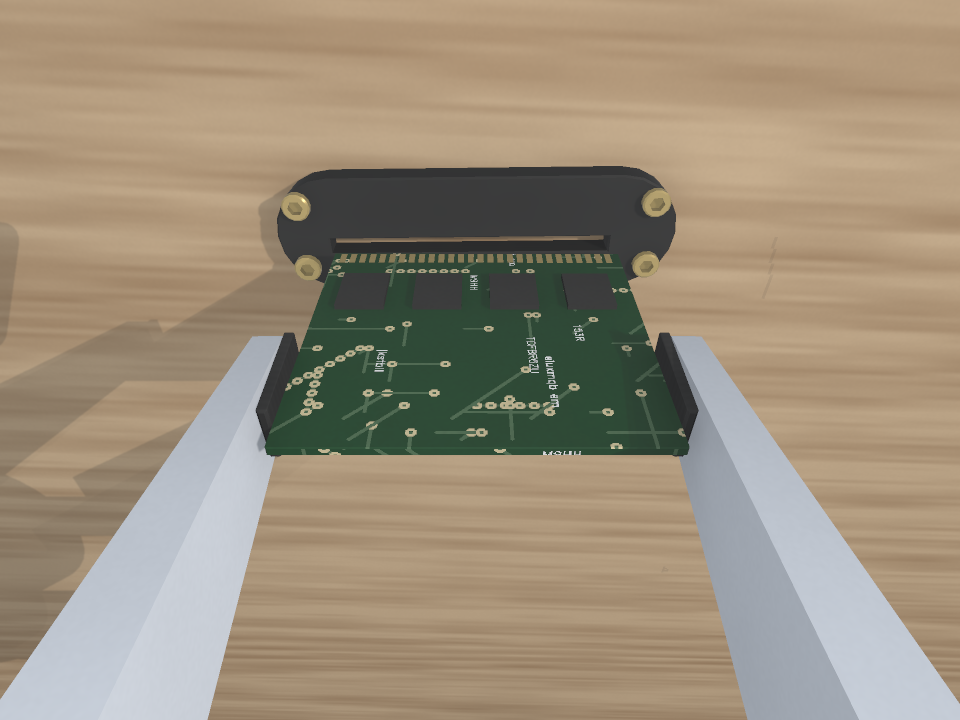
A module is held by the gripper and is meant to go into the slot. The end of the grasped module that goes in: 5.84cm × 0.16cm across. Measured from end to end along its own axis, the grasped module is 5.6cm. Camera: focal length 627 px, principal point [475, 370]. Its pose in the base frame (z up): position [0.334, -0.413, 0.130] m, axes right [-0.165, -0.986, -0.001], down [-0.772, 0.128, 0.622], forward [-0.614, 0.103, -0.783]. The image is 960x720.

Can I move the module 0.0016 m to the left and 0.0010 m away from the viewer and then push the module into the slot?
Yes. It's already straight, so go ahead.

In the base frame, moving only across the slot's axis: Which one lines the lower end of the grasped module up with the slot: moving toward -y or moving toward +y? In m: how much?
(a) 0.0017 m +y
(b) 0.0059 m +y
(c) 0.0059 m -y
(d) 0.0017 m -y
a

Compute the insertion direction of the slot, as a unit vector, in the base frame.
[0.00, 0.00, -1.00]

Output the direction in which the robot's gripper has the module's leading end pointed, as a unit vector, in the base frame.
[0.00, 0.00, -1.00]

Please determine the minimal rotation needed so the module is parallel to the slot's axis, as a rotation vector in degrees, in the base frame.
[0, 0, 0]

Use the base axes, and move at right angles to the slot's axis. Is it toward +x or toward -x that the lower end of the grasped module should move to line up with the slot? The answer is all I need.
-x
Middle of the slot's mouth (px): [469, 245]
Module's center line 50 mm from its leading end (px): [476, 422]
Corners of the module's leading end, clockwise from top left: [339, 253], [613, 253], [612, 260], [340, 260]
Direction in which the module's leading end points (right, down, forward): [0.00, -0.62, 0.78]
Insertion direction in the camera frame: [0.00, -0.62, 0.78]
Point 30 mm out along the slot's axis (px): [467, 322]
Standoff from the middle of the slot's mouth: 0.0071 m
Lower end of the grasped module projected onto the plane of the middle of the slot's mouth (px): [476, 241]
